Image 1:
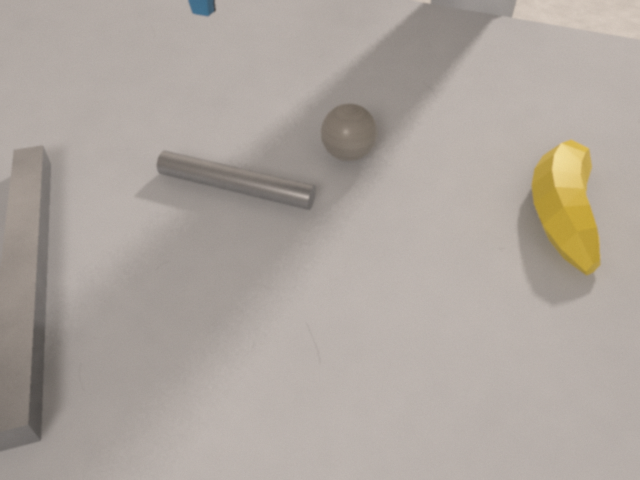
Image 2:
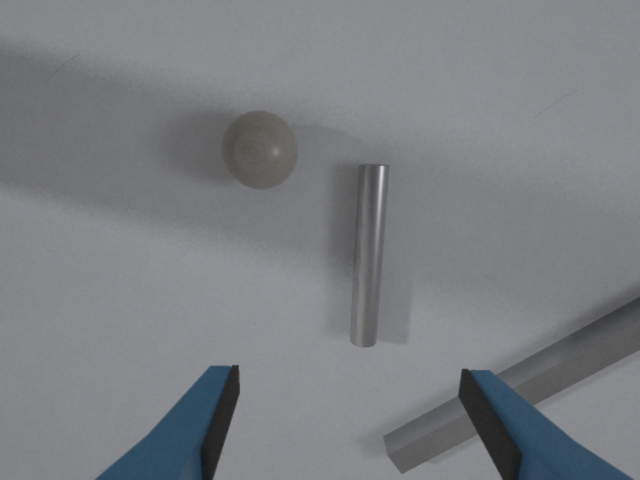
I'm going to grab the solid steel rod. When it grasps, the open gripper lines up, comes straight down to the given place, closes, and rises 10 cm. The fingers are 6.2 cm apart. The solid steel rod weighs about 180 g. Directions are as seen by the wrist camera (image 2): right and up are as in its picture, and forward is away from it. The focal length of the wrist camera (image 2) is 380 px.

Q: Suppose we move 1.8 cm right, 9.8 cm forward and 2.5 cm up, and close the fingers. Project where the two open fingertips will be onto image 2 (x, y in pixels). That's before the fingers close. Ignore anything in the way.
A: [312, 265] and [426, 267]

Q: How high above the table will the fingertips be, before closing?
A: 2.7 cm

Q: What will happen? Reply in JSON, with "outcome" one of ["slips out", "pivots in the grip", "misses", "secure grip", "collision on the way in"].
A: {"outcome": "misses"}

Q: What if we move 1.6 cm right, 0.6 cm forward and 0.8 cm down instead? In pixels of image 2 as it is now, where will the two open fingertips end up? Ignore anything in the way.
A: [298, 397] and [505, 400]

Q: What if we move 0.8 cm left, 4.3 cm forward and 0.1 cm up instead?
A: [242, 336] and [398, 338]

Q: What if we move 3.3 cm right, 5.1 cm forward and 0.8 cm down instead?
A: [344, 352] and [493, 355]

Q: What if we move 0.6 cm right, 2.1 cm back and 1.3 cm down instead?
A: [246, 470] and [520, 475]
